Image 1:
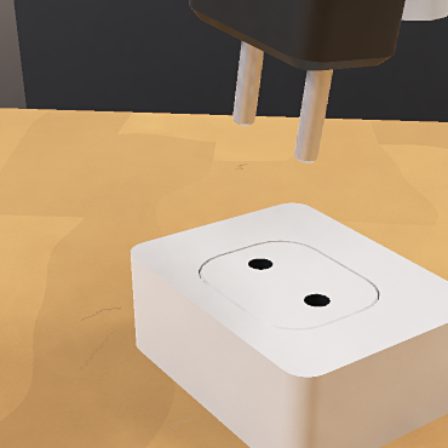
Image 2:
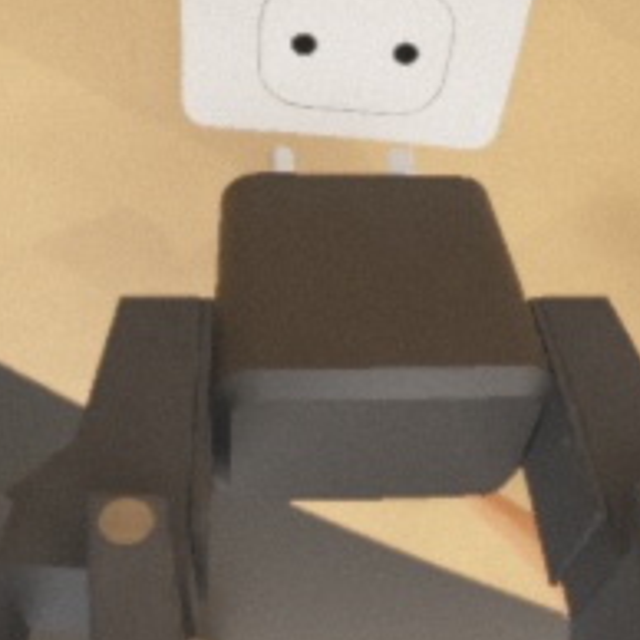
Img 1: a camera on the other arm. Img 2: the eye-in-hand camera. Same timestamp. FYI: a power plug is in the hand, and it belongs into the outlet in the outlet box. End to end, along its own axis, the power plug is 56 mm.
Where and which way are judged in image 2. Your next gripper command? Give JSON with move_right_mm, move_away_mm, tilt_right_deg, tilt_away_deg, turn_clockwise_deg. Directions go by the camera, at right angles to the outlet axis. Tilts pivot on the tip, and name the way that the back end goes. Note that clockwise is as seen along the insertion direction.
{"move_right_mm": 3.2, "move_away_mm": -2.0, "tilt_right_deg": -5, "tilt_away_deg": 4, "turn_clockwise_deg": 2}
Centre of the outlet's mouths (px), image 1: (287, 281)
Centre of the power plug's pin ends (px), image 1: (273, 140)
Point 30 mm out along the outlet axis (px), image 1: (292, 140)
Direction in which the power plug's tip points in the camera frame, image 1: [-0.15, 0.84, 0.52]
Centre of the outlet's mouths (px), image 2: (355, 48)
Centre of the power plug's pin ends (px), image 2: (339, 156)
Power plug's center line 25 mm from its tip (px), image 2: (355, 262)
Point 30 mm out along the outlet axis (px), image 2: (359, 147)
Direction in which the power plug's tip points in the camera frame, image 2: [0.01, -0.64, 0.77]
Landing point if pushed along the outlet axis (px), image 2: (338, 58)
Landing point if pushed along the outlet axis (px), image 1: (270, 279)
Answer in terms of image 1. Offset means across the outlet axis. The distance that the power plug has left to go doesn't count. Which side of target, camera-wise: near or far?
Far.
